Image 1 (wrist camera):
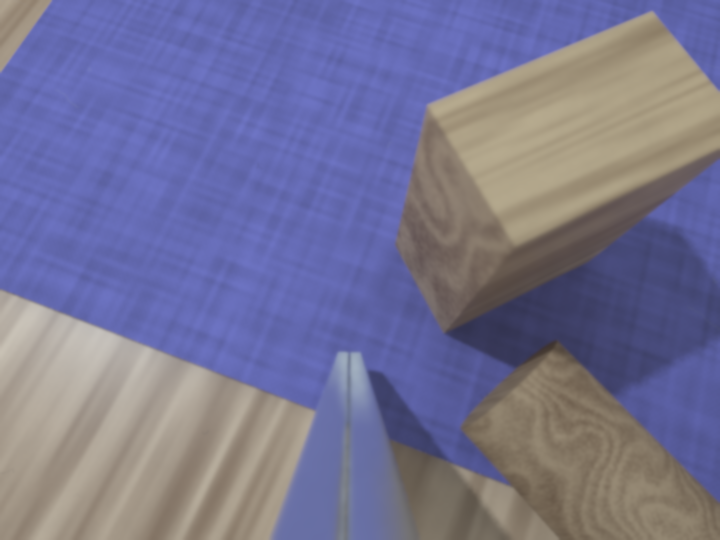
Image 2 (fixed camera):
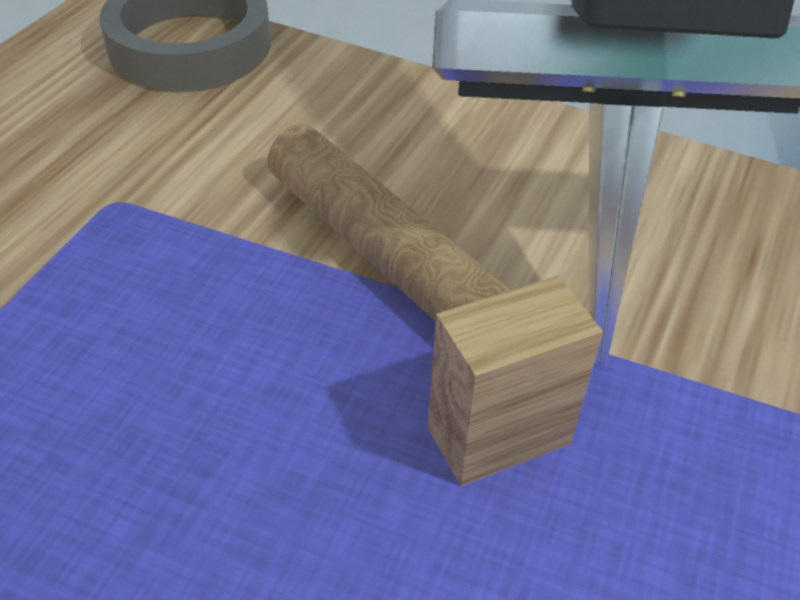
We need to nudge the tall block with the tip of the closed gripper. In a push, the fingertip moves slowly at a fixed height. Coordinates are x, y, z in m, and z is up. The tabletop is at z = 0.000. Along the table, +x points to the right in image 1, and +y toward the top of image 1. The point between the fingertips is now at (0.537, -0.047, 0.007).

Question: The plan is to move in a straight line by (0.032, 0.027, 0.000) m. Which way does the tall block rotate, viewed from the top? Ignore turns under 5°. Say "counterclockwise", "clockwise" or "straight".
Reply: straight

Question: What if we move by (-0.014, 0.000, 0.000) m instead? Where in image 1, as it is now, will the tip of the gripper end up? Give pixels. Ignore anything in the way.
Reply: (294, 370)
